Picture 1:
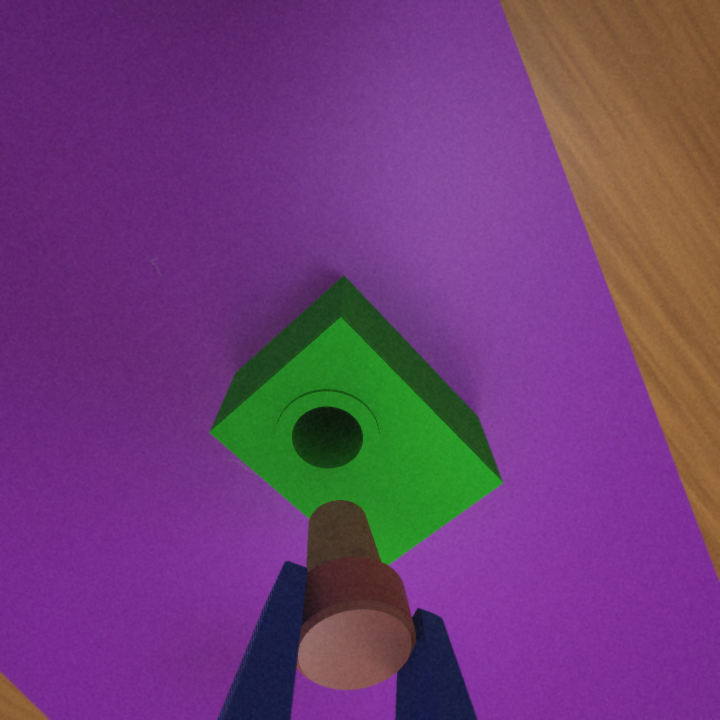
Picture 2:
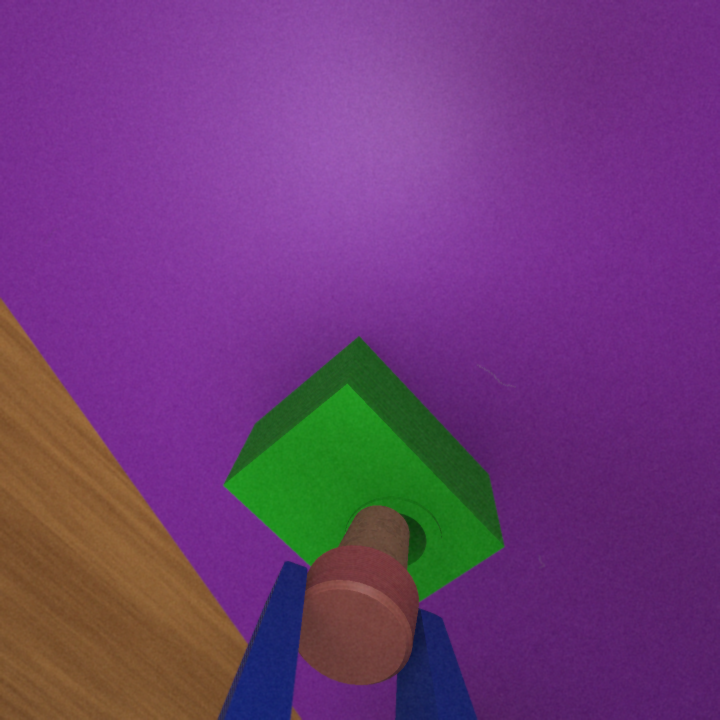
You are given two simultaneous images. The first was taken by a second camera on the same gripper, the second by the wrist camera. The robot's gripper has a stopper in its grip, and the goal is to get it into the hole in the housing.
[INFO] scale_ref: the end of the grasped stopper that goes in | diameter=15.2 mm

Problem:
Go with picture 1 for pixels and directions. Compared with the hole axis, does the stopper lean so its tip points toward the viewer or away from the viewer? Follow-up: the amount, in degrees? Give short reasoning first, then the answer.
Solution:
Tip at x=337, y=523
30 mm back along its center line: x=353, y=640
If it were straight, that would be at x=332, y=635
The difference has a component of 5.8 px away from the viewer
At about 4.39 px/mm, that's 5.8 / 4.39 = 1.3 mm
Its back end leans asin(1.3 / 30) = 2° that way, so its tip points toward the viewer
So: toward, 2°
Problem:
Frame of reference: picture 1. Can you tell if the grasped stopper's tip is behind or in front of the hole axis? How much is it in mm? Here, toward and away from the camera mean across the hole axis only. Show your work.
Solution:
Picture 1: tip at x=337, y=523, hole at x=327, y=438
Picture 2: tip at x=380, y=531, hole at x=393, y=540
Let g be the gap along the axis, d the offset away from picture 1's camera, and s the offset to the right in picture 1
s ≈ 3.5 mm
In picture 1 it looks 17.9 mm out along the axis: 0.5 g + 0.86 d - 0.02 s = 17.9
In picture 2 it looks -1.8 mm out along the axis: 0.6 g - 0.8 d - 0.04 s = -1.8
Solving: g = 14.1 mm, d = 12.7 mm
So: behind, 12.7 mm
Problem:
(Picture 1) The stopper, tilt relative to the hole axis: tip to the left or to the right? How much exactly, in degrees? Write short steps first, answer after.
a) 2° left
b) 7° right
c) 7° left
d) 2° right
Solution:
Tip at x=337, y=523
30 mm back along its center line: x=353, y=640
If it were straight, that would be at x=332, y=635
The difference has a component of 21.6 px to the right
At about 5.86 px/mm, that's 21.6 / 5.86 = 3.7 mm
Its back end leans asin(3.7 / 30) = 7° that way, so its tip points to the left
So: c
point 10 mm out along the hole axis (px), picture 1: x=325, y=462
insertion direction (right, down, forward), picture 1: [0.00, -0.39, 0.92]
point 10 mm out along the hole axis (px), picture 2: x=391, y=568
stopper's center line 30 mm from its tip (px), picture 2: x=351, y=629
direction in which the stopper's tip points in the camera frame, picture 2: [0.20, -0.30, 0.93]
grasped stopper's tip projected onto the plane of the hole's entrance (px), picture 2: x=383, y=494
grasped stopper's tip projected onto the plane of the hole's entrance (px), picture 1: x=339, y=485
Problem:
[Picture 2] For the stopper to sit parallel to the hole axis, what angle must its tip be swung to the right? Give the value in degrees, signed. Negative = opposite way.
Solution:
-7
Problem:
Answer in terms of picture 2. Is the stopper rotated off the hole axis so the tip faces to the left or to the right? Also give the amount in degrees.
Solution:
right, 7°
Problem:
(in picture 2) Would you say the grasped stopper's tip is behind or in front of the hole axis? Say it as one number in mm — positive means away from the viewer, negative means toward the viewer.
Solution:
-12.7
